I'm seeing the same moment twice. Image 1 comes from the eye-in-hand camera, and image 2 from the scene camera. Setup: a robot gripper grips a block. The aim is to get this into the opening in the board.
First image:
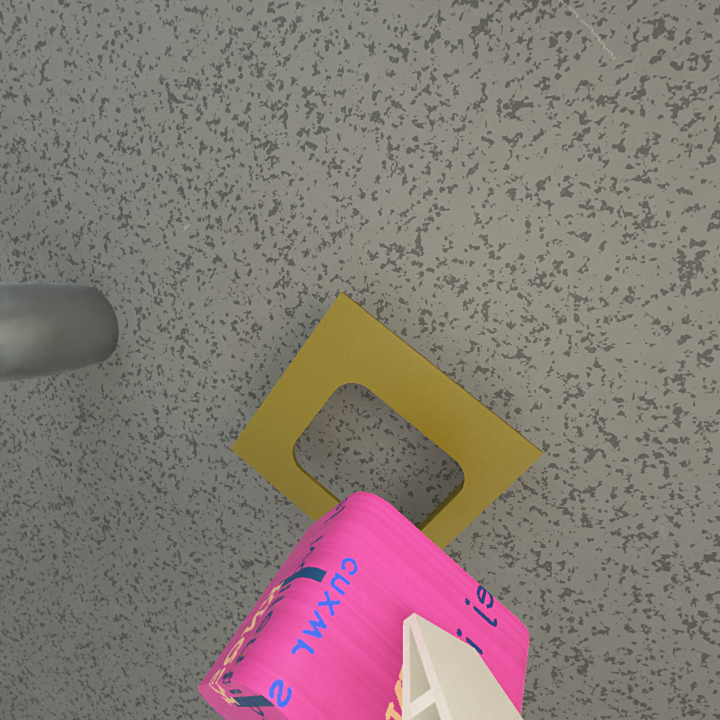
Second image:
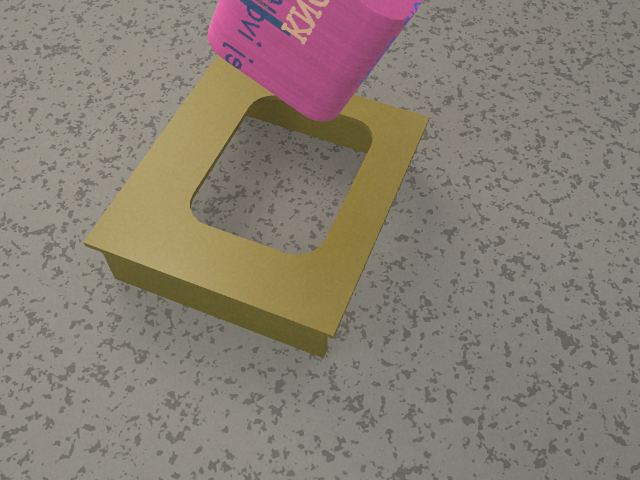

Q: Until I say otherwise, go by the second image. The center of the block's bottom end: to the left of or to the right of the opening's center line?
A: right

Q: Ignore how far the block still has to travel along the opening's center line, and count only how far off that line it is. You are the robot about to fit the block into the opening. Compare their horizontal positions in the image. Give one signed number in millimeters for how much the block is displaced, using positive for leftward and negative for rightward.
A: -8.7 mm

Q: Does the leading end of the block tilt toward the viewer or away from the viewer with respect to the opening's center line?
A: away

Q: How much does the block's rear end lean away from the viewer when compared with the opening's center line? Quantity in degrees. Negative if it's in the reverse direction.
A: -10

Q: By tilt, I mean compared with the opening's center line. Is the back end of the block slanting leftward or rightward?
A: It slants rightward.

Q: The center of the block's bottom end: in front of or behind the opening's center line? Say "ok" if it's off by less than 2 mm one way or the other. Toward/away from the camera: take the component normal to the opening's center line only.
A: behind

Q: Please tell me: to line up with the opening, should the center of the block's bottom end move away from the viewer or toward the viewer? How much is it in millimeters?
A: toward, 19.7 mm

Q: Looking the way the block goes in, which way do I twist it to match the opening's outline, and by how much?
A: Counterclockwise, 3°

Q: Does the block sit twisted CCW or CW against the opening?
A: It sits twisted 3° CW.
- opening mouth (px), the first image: [374, 465]
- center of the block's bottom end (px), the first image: [405, 580]
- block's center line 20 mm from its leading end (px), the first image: [374, 656]
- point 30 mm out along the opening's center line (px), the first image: [353, 508]
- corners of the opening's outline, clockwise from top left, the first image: [348, 372], [475, 476], [398, 553], [284, 456]
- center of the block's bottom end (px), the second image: [308, 26]
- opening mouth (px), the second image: [284, 168]
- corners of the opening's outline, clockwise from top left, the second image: [260, 89], [380, 126], [313, 262], [179, 215]
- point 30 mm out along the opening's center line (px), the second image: [280, 102]
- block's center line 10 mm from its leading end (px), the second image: [321, 3]
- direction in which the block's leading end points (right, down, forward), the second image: [-0.38, 0.38, 0.84]
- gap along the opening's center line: 40.6 mm
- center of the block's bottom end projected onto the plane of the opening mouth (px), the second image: [309, 122]
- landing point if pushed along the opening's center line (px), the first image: [419, 502]

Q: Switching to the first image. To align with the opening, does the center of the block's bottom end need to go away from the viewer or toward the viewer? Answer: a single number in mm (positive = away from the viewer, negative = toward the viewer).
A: -7.8

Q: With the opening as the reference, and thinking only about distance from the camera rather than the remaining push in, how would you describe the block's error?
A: Further from the camera than the target

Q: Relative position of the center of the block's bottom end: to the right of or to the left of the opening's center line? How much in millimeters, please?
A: right, 20.1 mm

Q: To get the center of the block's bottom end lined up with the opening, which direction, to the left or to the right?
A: left
